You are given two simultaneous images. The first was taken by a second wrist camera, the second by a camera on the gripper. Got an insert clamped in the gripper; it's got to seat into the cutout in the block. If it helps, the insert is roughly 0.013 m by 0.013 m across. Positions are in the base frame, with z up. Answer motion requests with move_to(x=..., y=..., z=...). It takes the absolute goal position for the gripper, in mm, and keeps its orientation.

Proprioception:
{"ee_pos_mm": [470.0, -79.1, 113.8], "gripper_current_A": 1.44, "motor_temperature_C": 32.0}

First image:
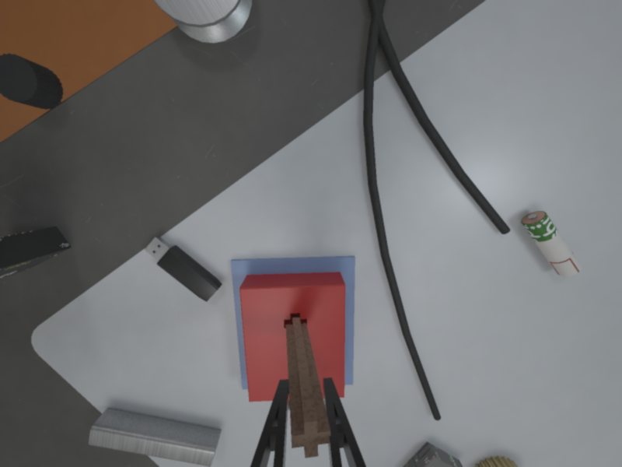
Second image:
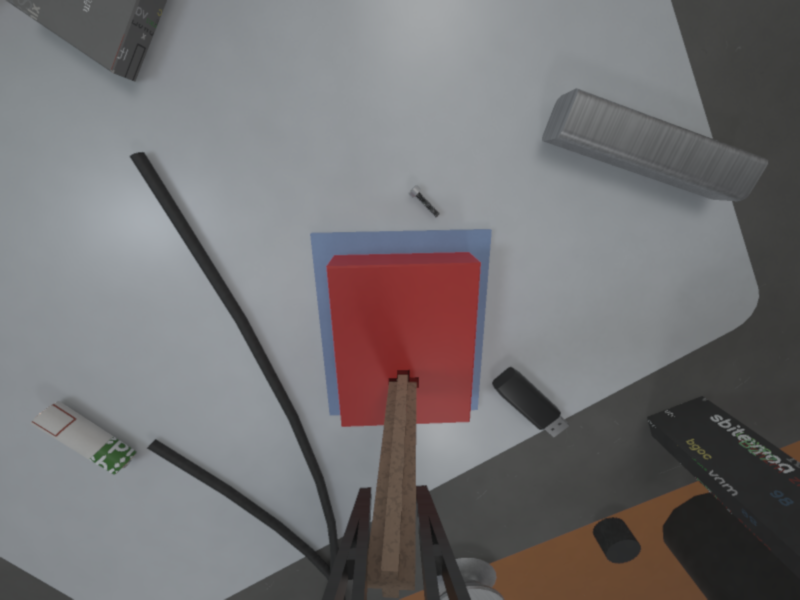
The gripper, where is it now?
[470.0, -79.1, 113.8]
